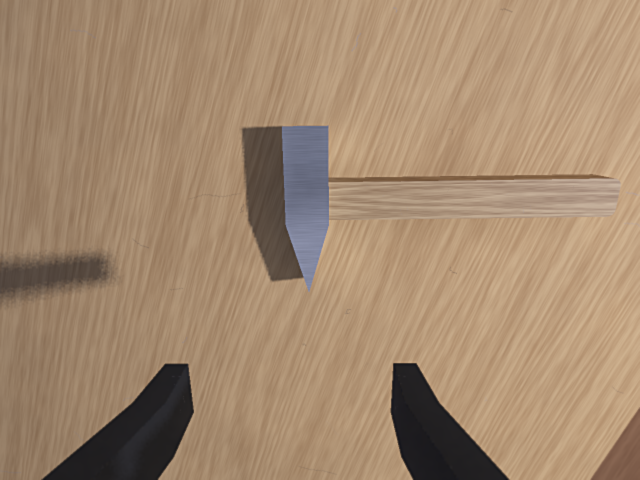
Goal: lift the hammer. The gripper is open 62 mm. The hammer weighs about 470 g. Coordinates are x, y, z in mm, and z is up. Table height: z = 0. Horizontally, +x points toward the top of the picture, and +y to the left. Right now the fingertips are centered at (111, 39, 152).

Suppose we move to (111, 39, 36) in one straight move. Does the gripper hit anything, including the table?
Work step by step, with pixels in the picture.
Path of the gripper's tip: (291, 388) to (306, 261)
Height above the table: 152 mm to 36 mm
Nothing is in the way.
Answer: No.

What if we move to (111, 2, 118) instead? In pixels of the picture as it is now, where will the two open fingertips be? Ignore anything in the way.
(313, 332) and (472, 332)

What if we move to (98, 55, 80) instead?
(209, 315) and (333, 314)
